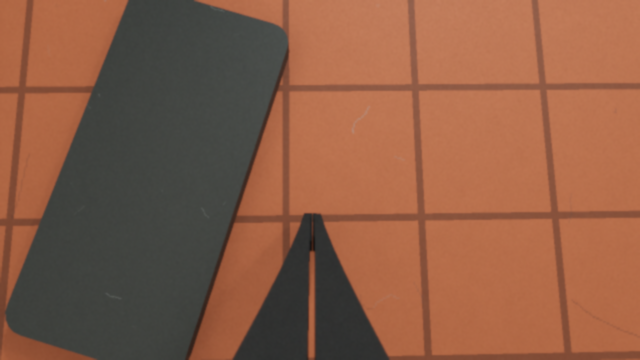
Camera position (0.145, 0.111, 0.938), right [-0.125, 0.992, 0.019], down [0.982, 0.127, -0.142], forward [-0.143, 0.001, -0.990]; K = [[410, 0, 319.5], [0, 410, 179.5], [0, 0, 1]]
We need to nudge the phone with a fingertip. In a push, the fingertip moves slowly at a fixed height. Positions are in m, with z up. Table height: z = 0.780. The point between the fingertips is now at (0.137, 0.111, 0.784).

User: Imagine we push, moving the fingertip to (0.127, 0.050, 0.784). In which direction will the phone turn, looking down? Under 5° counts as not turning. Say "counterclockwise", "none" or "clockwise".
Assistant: none
